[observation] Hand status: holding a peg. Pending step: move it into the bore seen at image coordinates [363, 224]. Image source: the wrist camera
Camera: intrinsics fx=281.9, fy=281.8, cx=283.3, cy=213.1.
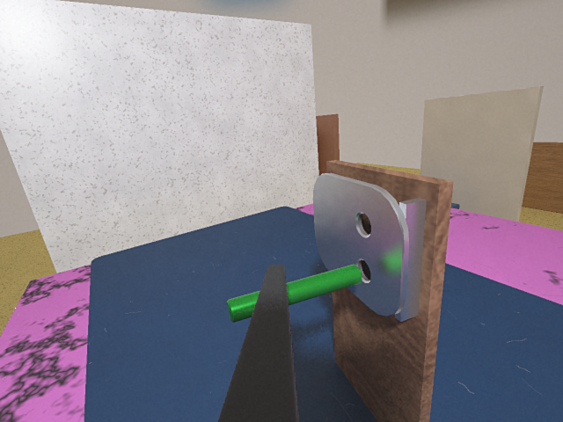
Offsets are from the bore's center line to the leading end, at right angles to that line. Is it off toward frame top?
No
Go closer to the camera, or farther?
Closer.
